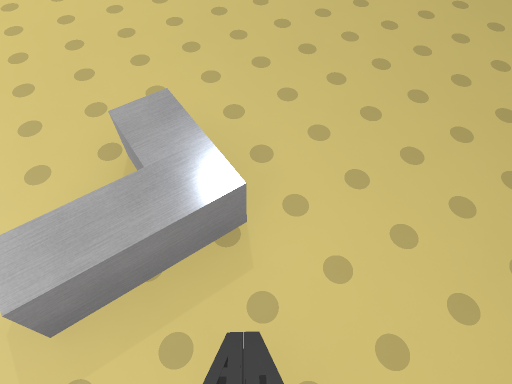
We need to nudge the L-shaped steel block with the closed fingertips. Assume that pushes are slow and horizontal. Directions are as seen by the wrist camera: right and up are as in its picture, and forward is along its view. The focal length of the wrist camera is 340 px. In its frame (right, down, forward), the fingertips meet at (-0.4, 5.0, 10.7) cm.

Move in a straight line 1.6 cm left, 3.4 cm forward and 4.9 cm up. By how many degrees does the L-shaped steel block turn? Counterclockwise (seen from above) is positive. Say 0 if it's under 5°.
23
